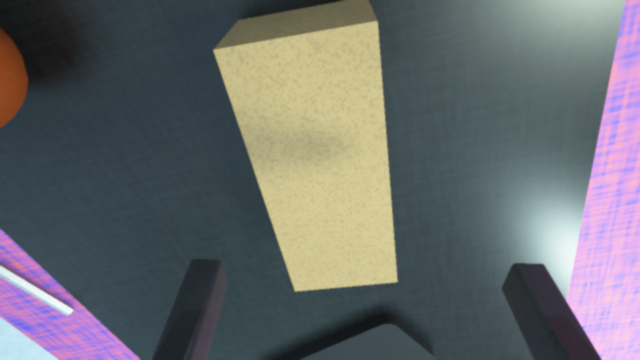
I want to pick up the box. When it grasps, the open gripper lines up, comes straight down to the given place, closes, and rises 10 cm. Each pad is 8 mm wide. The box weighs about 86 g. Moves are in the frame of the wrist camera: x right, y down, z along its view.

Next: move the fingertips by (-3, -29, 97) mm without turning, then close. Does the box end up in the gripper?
Yes

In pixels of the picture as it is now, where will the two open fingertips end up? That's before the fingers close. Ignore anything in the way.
(266, 172) and (408, 173)
